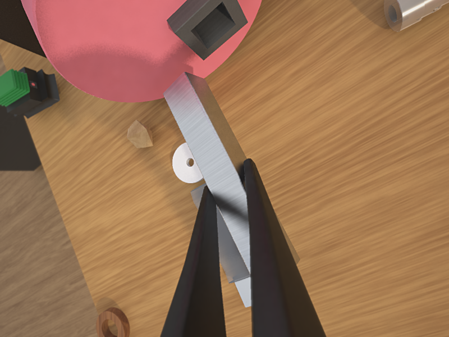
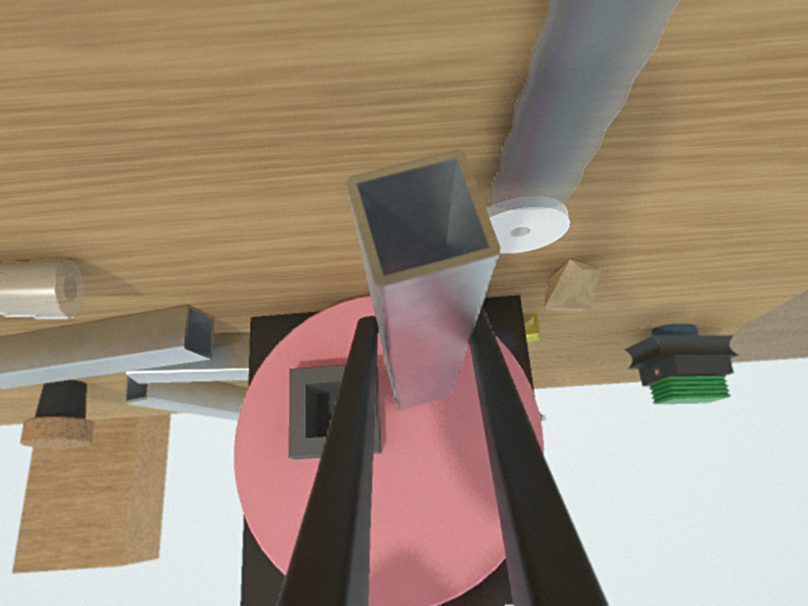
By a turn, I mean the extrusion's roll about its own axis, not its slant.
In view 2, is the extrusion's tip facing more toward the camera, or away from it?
away
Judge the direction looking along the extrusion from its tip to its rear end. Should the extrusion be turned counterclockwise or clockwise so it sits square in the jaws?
counterclockwise
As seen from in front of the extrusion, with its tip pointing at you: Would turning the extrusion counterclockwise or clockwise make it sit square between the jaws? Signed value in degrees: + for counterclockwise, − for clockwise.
+12
